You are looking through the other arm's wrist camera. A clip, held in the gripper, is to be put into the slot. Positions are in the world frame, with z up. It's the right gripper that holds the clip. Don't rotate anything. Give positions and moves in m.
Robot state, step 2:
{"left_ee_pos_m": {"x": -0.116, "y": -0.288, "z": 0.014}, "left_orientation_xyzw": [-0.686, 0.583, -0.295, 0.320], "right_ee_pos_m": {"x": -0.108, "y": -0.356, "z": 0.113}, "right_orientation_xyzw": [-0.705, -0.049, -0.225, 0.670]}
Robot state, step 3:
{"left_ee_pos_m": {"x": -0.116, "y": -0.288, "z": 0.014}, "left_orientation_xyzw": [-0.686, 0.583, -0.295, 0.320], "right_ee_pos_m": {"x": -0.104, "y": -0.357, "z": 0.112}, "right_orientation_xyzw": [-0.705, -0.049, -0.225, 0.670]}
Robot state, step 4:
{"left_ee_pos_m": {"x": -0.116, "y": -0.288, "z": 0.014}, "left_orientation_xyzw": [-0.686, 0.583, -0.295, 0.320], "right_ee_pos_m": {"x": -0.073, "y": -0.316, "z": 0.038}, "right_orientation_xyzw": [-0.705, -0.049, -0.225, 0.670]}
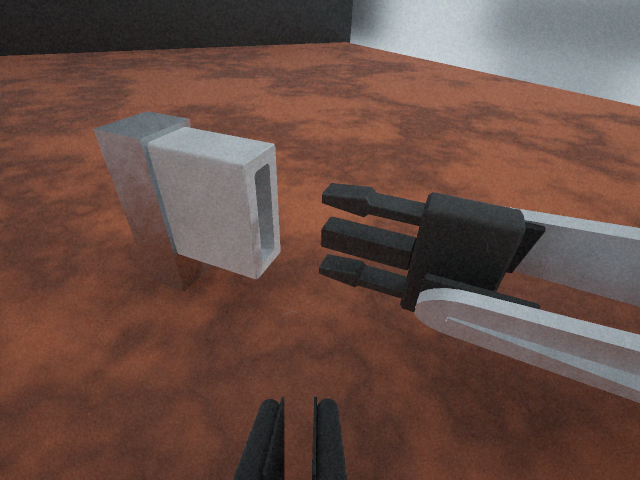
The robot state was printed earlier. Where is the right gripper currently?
{"x": -0.073, "y": -0.316, "z": 0.038}

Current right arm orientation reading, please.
[-0.705, -0.049, -0.225, 0.670]

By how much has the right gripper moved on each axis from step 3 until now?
{"x": 0.031, "y": 0.041, "z": -0.074}

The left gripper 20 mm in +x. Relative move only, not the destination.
{"x": 0.020, "y": 0.000, "z": 0.000}
